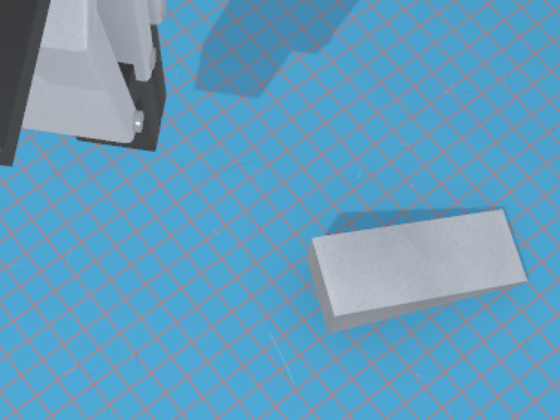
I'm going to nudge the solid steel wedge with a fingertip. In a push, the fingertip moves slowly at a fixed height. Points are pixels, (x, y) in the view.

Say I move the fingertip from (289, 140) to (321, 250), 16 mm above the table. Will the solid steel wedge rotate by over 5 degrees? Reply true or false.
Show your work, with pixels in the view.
In the view, it goes mostly down.
The center of mass is at (394, 271). Projected to the push's height, it's at (399, 262).
The push's line passes left of the center of mass.
Pushing down, left of the center of mass, turns it counterclockwise.
Answer: true
